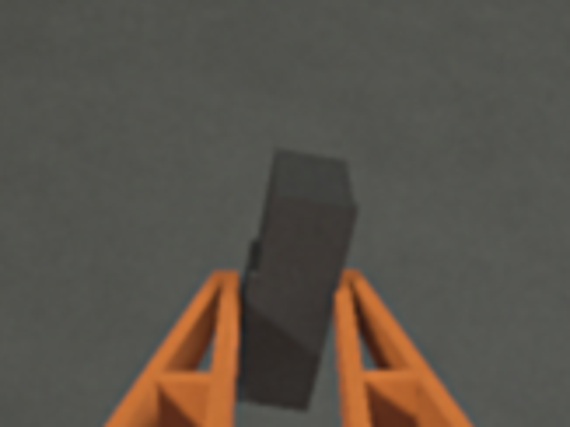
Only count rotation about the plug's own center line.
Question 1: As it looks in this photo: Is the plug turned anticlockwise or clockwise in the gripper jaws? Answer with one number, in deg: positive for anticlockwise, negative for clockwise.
-11
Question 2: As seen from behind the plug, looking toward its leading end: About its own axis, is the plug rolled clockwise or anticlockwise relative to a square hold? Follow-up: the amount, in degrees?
11° clockwise
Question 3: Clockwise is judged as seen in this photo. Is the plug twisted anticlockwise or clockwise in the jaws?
clockwise
